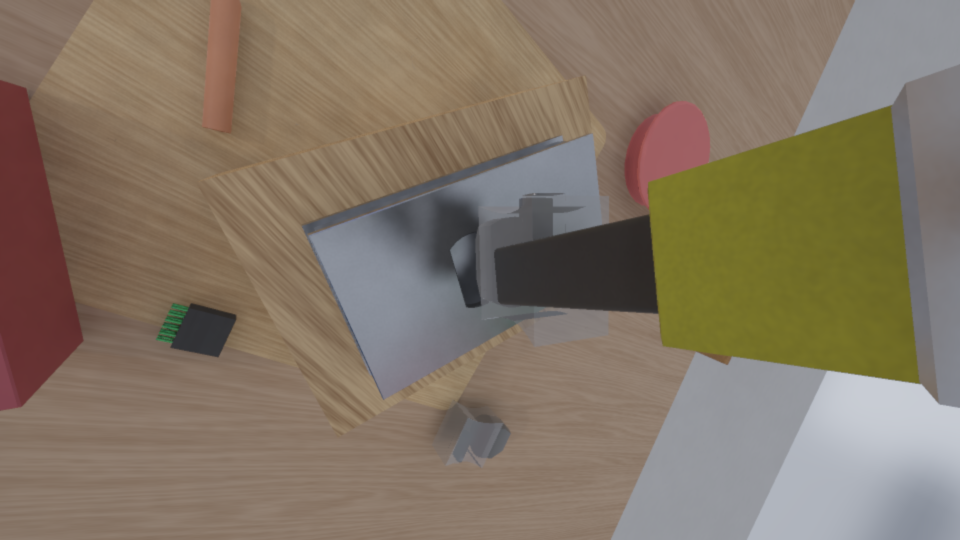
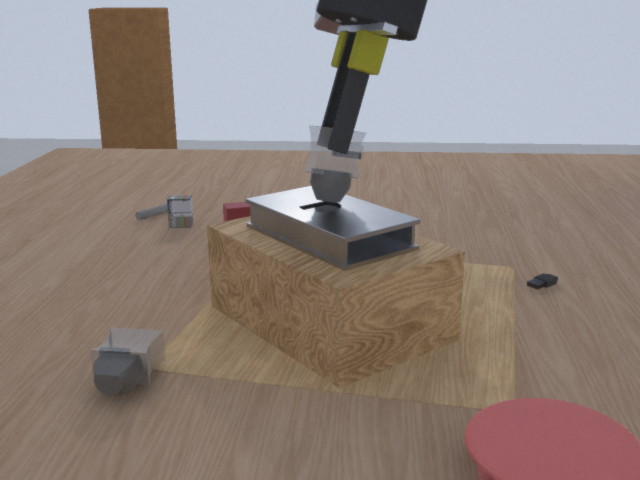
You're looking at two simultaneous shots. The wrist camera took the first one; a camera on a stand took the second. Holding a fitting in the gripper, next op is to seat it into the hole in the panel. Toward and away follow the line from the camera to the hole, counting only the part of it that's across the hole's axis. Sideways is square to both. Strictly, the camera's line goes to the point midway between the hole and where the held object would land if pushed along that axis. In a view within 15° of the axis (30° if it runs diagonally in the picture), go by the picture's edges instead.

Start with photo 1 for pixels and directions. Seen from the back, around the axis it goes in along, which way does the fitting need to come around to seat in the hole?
Counterclockwise
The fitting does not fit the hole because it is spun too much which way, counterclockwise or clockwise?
clockwise
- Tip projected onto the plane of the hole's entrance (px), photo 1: (482, 256)
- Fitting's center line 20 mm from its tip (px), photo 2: (331, 175)
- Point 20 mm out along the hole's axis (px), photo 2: (320, 181)
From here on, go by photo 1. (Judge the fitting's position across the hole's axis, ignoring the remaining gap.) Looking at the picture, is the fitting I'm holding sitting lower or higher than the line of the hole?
higher
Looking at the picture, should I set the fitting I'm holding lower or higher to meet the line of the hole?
lower
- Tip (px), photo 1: (488, 259)
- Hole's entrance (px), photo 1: (478, 270)
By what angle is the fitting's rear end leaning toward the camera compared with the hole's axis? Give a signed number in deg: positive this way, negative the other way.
12
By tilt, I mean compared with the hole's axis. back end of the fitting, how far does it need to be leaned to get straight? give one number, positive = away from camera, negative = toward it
+12°
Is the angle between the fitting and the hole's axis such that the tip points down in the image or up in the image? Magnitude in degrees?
Down, 6°
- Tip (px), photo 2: (328, 200)
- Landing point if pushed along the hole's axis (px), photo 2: (328, 206)
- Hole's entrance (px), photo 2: (320, 206)
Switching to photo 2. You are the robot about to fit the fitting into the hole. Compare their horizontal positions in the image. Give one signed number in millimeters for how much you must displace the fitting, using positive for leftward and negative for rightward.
+6.0 mm
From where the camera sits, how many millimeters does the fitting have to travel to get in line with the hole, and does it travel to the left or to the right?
6.0 mm, to the left
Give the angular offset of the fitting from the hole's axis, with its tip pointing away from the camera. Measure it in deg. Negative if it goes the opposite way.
-11
